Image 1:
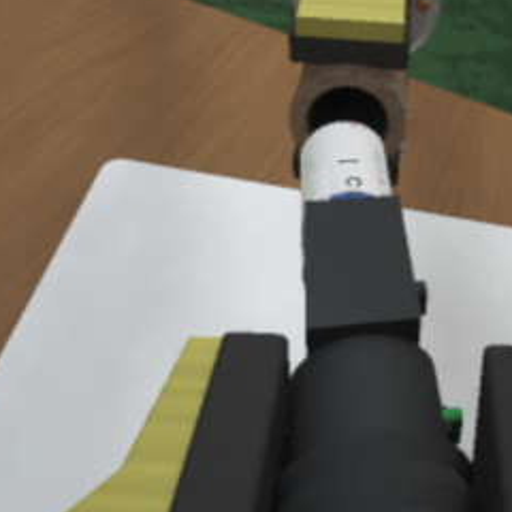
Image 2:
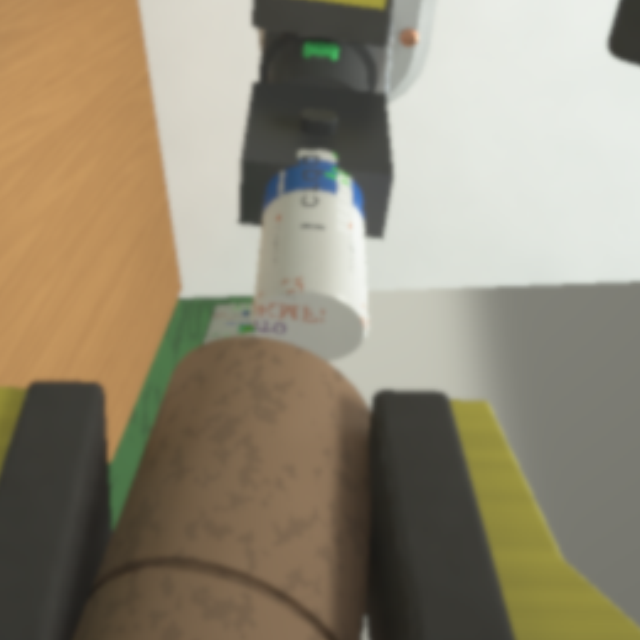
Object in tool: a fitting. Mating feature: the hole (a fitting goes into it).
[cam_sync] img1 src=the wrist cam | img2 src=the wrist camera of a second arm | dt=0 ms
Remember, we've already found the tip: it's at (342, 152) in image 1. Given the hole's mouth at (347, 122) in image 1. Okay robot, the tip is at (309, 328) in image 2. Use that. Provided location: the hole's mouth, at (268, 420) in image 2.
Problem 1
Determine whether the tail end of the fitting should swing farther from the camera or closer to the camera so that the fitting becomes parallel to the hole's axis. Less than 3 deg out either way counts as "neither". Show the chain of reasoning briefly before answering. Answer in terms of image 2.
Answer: Tip at (309, 328)
50 mm back along its center line: (317, 79)
If it were straight, that would be at (347, 118)
The difference has a component of 34.6 px closer to the camera
At about 4.69 px/mm, that's 34.6 / 4.69 = 7.4 mm
Its tail end leans asin(7.4 / 50) = 9° that way, so its tip points farther from the camera
Final answer: farther
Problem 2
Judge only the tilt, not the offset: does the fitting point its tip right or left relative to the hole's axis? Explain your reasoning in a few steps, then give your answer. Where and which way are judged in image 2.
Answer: Tip at (309, 328)
50 mm back along its center line: (317, 79)
If it were straight, that would be at (347, 118)
The difference has a component of 36.7 px left
At about 5.43 px/mm, that's 36.7 / 5.43 = 6.8 mm
Its tail end leans asin(6.8 / 50) = 8° that way, so its tip points right
Final answer: right
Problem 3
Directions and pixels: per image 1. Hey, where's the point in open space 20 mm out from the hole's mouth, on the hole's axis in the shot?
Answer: (336, 190)
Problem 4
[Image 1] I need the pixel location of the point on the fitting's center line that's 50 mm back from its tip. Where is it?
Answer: (371, 483)
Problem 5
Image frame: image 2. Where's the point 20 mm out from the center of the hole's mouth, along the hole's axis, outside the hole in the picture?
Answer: (297, 286)
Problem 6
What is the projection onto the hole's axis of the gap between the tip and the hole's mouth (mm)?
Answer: 13.3 mm
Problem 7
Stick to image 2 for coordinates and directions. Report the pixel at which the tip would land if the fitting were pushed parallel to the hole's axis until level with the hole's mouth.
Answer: (291, 424)
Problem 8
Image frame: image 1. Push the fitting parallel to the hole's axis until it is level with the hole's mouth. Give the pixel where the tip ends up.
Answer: (348, 111)
